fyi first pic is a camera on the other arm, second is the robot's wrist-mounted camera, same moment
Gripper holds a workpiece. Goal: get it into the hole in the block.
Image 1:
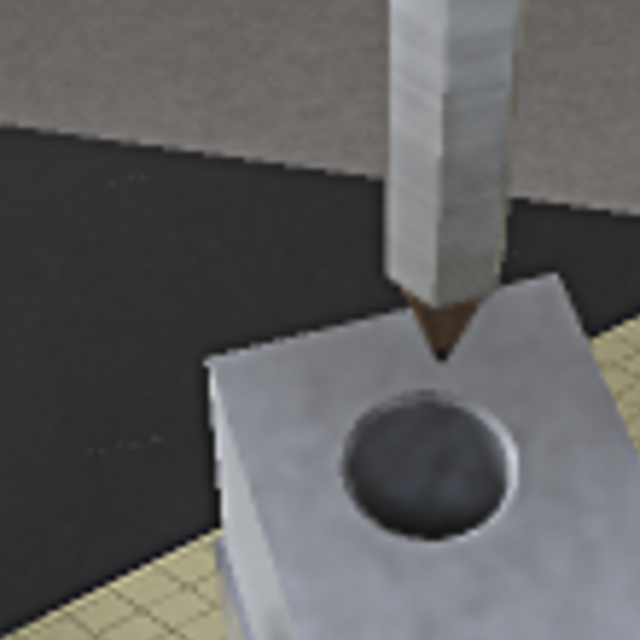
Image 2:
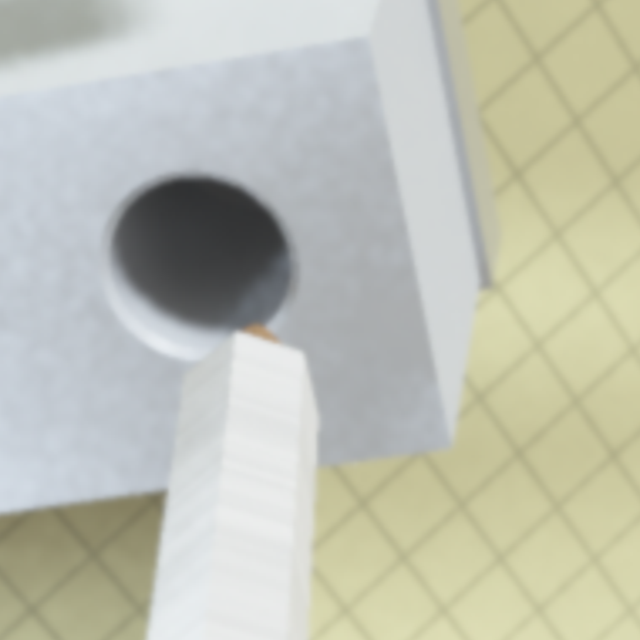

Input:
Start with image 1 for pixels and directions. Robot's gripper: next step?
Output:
Swing the workpiece's rear end 5° closer to the camera, pivoting on its leading end. Shift the workpiece 5.6 mm closer to the camera. Then guide it straight in.
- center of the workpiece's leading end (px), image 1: [441, 358]
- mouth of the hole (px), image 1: [430, 465]
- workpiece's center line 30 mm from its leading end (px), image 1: [455, 93]
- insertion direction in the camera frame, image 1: [-0.06, 0.54, 0.84]
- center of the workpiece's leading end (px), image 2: [257, 328]
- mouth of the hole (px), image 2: [198, 267]
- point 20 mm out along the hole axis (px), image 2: [159, 375]
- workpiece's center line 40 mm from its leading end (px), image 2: [234, 579]
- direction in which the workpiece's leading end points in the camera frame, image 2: [0.00, -0.52, 0.85]
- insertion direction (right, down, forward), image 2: [0.09, -0.53, 0.85]
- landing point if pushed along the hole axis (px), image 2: [271, 285]
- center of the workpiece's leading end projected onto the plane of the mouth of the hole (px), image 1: [436, 410]
